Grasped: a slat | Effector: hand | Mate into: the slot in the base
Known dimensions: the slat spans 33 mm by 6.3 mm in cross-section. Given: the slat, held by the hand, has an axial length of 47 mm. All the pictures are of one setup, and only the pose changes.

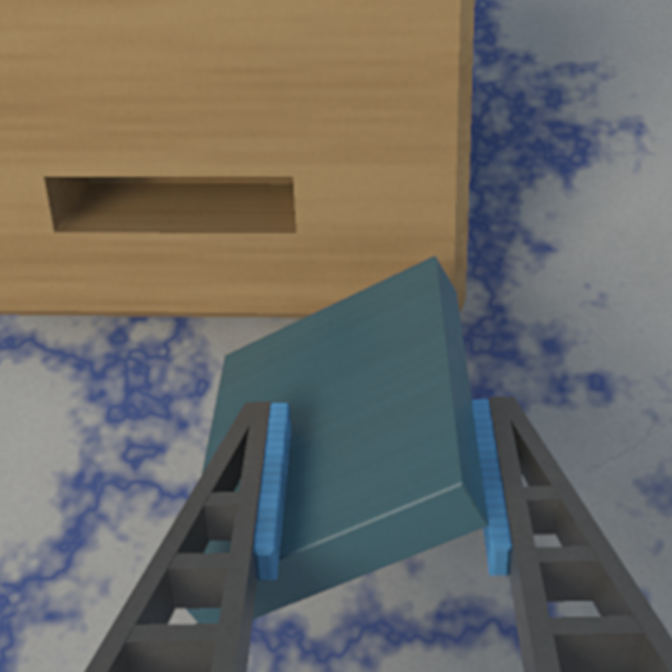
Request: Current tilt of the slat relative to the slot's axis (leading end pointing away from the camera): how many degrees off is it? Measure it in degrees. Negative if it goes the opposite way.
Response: -1
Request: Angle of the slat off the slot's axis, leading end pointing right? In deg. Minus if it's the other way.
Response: -4
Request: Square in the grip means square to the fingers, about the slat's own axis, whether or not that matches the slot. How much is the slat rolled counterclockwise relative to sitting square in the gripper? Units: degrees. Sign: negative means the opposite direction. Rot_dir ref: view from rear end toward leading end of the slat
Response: +27
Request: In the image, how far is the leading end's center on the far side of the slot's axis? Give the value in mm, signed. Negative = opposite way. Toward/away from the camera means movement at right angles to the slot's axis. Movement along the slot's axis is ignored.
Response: +3.3
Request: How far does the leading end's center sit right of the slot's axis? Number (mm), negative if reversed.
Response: +27.2
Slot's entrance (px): (171,205)
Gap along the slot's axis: 11.2 mm

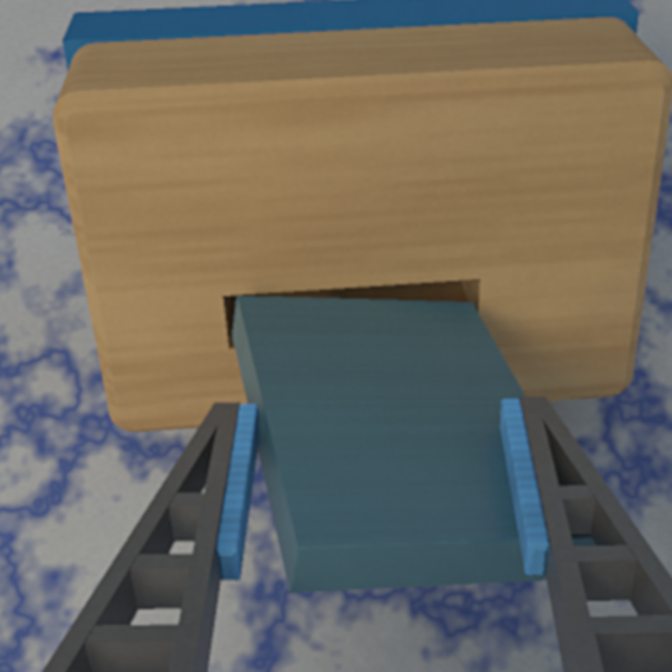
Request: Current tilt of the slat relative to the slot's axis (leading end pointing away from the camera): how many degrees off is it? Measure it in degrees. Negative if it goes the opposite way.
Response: -2
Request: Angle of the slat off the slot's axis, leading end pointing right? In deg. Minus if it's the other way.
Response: -7
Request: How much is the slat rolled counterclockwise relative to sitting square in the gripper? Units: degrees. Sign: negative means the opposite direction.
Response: -11
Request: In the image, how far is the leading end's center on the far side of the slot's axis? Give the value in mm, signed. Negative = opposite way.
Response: -0.7
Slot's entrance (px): (353,314)
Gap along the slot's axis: 2.3 mm

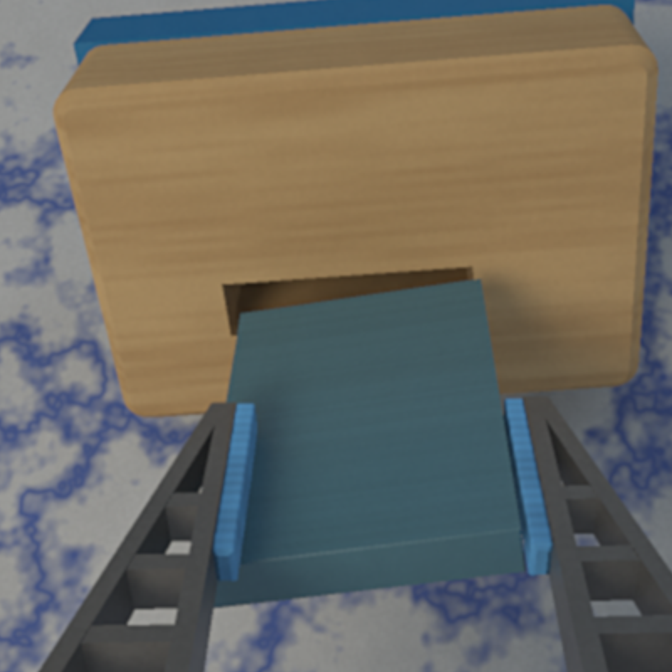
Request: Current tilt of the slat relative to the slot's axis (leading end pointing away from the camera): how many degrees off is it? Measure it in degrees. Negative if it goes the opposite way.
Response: -3
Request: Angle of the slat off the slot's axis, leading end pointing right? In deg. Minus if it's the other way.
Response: 0
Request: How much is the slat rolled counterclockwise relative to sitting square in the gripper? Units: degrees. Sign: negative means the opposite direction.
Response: +9
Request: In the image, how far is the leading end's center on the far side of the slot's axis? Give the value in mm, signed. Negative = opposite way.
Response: -1.3
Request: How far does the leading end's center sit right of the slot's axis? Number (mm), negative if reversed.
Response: +2.0
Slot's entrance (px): (349,302)
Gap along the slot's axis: 5.6 mm

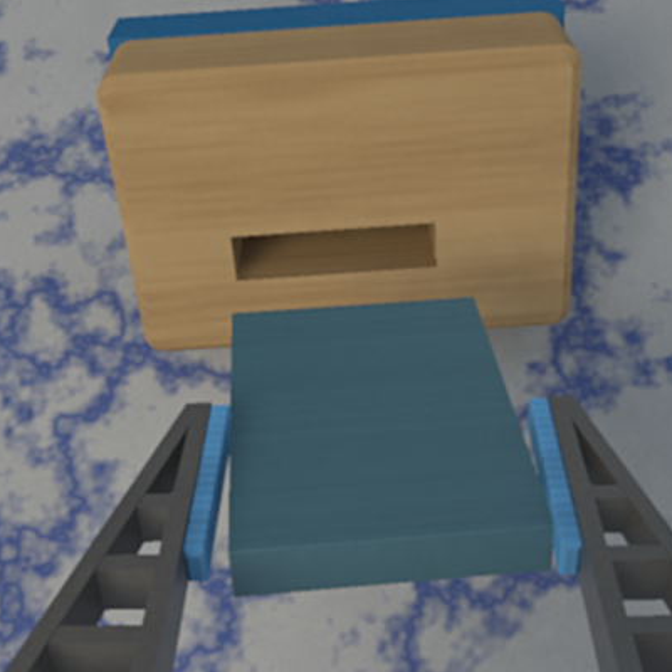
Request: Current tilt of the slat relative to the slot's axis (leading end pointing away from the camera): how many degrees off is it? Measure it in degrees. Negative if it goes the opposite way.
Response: 0
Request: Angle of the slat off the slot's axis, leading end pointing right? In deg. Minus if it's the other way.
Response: -3
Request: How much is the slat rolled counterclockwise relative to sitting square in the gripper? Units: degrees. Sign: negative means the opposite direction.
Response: 0
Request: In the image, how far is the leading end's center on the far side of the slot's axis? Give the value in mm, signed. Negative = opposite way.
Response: -10.0
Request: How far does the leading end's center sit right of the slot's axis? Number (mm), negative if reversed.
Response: +2.6
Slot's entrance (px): (334,252)
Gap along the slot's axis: 40.9 mm

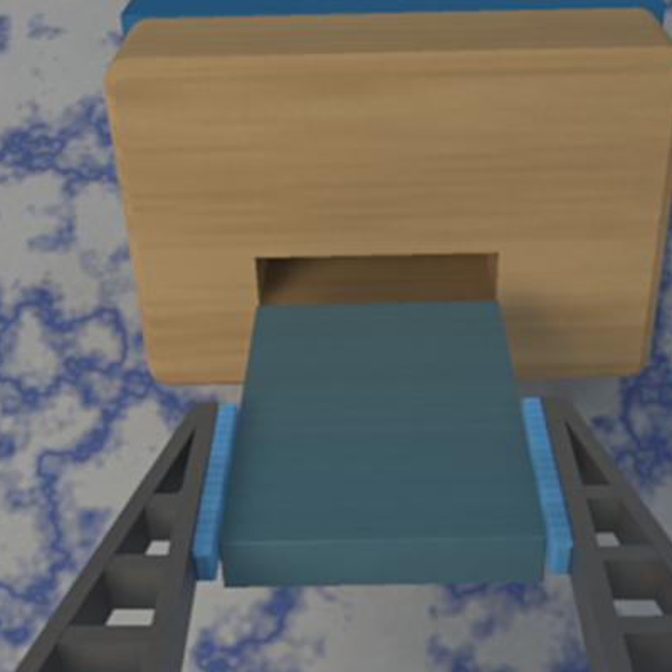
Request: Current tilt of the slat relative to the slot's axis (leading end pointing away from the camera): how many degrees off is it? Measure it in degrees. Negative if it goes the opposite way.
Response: 0
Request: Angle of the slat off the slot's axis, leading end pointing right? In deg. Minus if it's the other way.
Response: 0
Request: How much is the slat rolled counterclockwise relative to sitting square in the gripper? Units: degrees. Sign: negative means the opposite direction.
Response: 0
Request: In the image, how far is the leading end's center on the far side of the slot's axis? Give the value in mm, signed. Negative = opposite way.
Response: 0.0
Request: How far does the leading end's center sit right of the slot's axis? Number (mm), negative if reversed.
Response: 0.0
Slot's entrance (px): (377,281)
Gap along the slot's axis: 11.7 mm

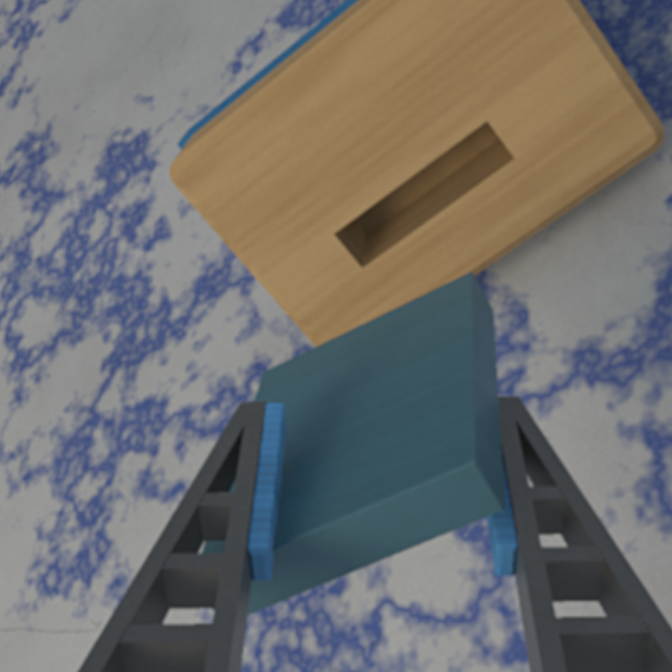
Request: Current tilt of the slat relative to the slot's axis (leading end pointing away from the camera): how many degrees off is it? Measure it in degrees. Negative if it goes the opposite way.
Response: -1
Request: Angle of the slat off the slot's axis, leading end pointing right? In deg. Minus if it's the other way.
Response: +2
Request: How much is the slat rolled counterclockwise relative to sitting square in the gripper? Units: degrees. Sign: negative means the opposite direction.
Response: +28
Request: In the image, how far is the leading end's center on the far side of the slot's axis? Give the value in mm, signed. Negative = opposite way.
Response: +2.9
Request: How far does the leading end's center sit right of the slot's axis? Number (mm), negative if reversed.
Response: -6.2
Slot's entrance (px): (422,197)
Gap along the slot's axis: 58.1 mm

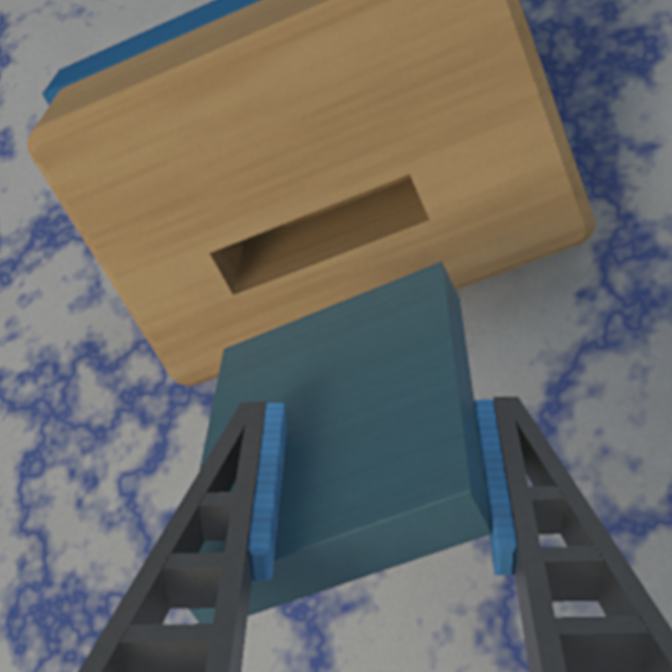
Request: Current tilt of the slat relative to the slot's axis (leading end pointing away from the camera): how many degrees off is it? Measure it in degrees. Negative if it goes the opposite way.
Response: 0
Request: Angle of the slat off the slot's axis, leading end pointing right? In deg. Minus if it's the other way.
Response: 0
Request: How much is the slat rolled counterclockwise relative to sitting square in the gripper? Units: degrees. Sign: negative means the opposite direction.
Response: +23
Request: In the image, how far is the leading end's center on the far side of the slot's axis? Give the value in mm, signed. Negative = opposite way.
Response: -2.2
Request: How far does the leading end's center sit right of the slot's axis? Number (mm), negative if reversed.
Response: +3.9
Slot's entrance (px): (318,236)
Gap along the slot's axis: 30.1 mm

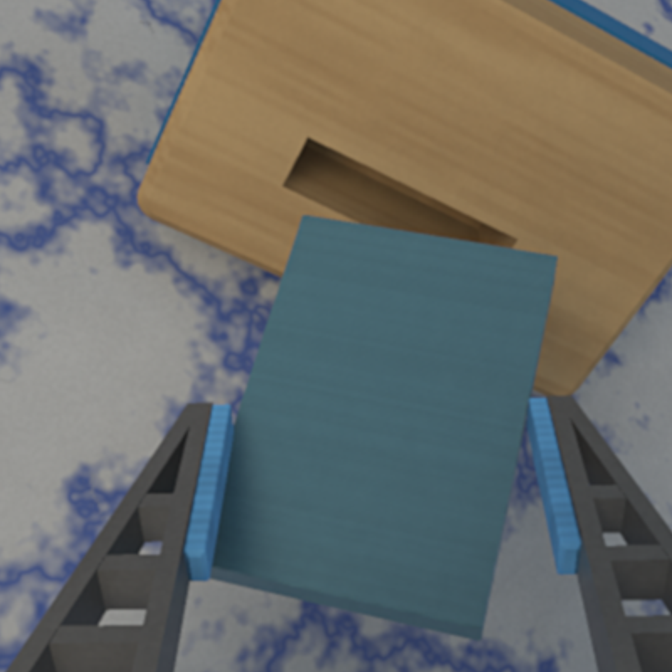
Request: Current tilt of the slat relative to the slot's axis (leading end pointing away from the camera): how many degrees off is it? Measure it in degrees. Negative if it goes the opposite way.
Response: -30
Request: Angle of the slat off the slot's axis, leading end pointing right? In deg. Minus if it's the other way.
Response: +17
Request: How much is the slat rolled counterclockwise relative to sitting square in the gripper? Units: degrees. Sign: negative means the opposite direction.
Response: +4
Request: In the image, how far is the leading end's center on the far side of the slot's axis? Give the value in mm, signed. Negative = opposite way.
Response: -5.5
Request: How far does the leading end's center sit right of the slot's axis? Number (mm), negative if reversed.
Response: +3.3
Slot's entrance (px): (401,213)
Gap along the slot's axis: 22.3 mm
